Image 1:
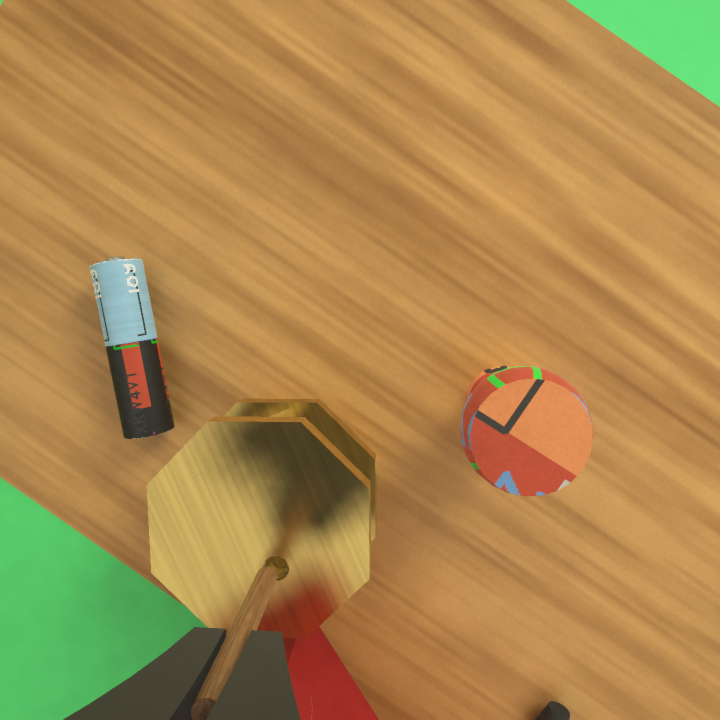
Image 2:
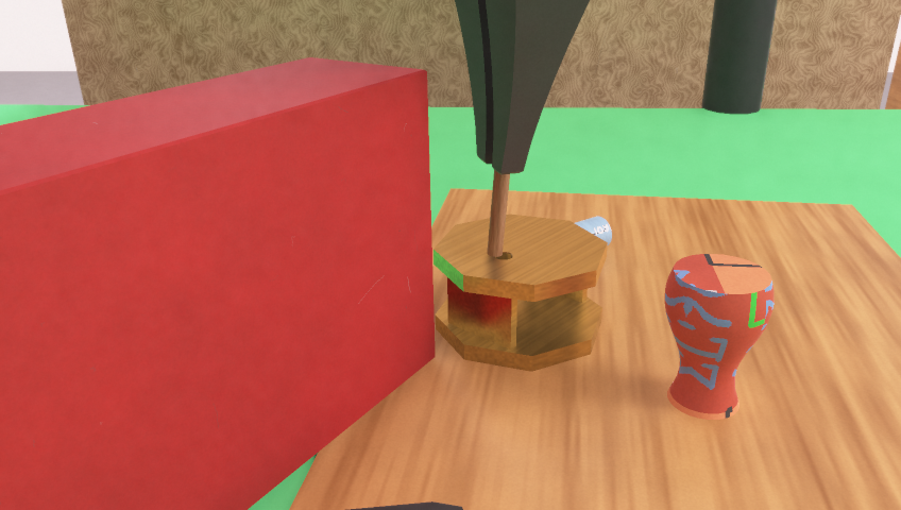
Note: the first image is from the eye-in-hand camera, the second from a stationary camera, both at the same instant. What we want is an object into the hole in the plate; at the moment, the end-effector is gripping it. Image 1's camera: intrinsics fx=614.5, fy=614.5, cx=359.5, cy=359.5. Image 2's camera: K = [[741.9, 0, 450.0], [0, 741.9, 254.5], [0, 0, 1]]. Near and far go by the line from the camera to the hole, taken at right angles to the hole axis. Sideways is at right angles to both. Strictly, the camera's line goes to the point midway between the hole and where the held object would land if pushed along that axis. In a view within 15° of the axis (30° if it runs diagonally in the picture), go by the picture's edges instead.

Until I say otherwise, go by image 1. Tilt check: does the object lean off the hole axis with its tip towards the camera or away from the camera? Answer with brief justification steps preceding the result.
Tip at [266, 576]
50 mm back along its center line: [214, 696]
If it were straight, that would be at [199, 711]
The difference has a component of 19.3 px towards the camera
At about 5.27 px/mm, that's 19.3 / 5.27 = 3.7 mm
Its rear end leans asin(3.7 / 50) = 4° that way, so its tip points away from the camera
So: away
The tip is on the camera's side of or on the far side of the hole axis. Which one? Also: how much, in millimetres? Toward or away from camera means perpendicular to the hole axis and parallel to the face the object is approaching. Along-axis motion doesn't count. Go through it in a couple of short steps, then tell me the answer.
Image 1: tip at [266, 576], hole at [276, 568]
Image 2: tip at [494, 253], hole at [503, 255]
Let g be the gap along the axis, d the offset away from image 1's camera, and s the offset to the right in image 1
s ≈ -1.1 mm
In image 1 it looks 2.7 mm out along the axis: 0.47 g + 0.88 d + 0.01 s = 2.7
In image 2 it looks 0.7 mm out along the axis: 0.91 g - 0.02 d - 0.41 s = 0.7
Solving: g = 0.3 mm, d = 2.9 mm
So: far side, 2.9 mm
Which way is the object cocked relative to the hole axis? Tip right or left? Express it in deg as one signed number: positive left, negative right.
1
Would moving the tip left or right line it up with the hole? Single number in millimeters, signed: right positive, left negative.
1.1
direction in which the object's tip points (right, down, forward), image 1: [0.03, -0.06, 1.00]
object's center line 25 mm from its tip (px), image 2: [501, 184]
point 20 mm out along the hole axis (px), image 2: [504, 199]
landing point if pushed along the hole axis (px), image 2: [494, 254]
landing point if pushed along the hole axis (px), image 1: [267, 575]
